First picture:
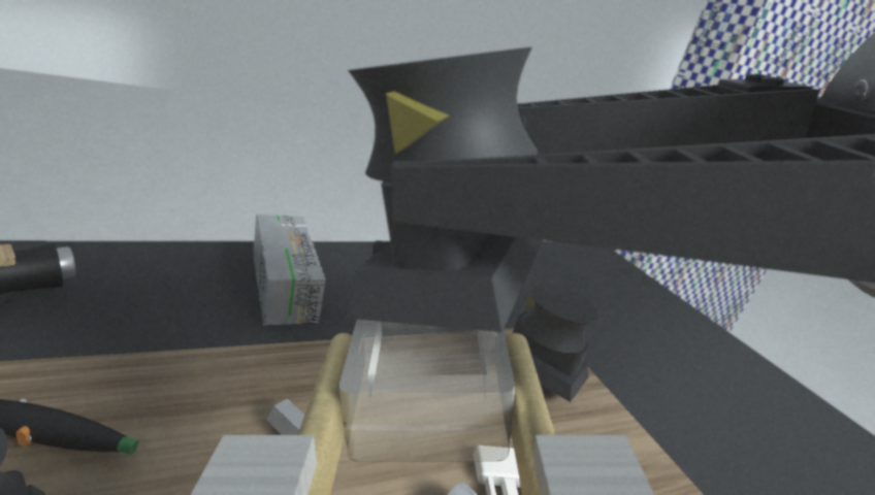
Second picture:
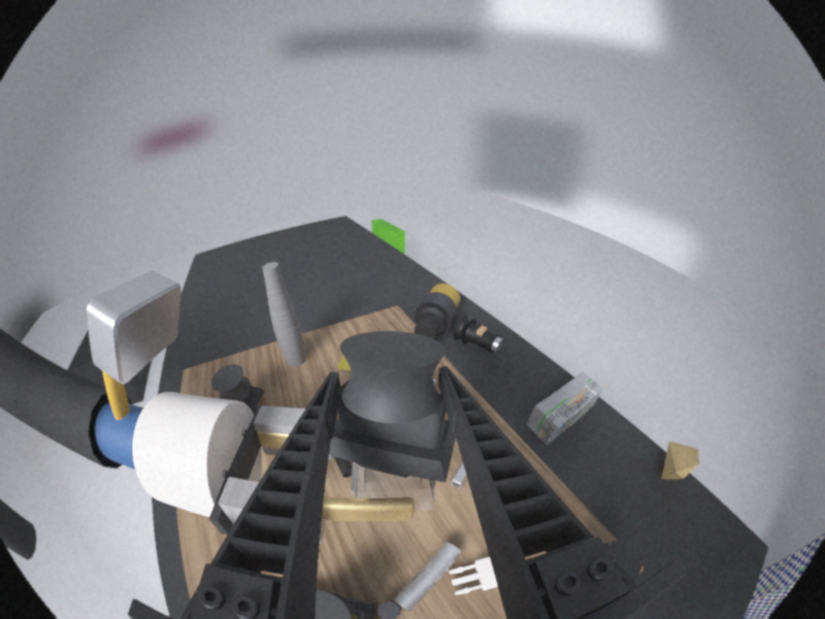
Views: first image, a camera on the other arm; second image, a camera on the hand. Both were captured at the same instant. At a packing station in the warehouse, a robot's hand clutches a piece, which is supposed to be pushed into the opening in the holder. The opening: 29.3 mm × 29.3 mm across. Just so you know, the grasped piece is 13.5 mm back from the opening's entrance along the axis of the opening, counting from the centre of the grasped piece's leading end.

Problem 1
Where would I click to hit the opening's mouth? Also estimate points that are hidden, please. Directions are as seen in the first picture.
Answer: (428, 339)
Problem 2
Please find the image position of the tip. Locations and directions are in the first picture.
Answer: (466, 297)
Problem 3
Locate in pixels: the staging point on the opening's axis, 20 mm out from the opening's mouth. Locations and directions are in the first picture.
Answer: (427, 274)
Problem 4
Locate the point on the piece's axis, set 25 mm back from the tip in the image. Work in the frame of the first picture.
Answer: (455, 206)
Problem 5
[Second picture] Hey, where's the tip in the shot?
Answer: (390, 458)
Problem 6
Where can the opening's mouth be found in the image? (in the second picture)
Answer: (391, 460)
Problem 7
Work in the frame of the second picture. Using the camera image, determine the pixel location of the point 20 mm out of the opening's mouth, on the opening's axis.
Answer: (389, 435)
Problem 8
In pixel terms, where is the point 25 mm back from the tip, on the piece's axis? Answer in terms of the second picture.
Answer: (390, 417)
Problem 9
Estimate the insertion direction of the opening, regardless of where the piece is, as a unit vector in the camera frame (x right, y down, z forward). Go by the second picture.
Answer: [0.01, 0.93, 0.36]
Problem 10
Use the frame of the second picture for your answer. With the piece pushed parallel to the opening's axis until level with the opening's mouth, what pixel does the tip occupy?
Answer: (391, 474)
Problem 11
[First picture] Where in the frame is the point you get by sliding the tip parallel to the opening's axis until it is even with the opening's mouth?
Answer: (464, 340)
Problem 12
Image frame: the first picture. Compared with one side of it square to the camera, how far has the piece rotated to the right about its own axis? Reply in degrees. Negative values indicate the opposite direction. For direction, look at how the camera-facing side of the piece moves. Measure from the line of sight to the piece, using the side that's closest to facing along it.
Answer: -20
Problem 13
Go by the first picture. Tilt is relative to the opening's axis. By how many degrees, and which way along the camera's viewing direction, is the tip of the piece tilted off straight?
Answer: 4° toward the camera
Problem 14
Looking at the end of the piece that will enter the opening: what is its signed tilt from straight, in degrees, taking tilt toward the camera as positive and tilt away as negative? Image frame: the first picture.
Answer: 4°
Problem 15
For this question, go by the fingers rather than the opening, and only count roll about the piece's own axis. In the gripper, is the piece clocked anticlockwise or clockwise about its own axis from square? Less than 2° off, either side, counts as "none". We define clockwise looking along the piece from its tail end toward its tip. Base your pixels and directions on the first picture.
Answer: Clockwise
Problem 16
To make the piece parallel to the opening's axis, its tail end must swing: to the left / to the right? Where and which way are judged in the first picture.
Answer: Right
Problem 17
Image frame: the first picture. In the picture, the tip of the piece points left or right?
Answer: right
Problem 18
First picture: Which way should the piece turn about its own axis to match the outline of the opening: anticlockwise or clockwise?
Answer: Anticlockwise
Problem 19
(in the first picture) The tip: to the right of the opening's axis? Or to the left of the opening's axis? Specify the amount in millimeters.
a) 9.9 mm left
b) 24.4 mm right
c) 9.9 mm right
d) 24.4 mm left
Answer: c
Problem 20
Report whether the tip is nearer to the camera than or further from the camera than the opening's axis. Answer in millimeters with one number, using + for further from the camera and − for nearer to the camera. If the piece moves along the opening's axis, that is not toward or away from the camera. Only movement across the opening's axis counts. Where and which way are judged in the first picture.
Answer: -0.3
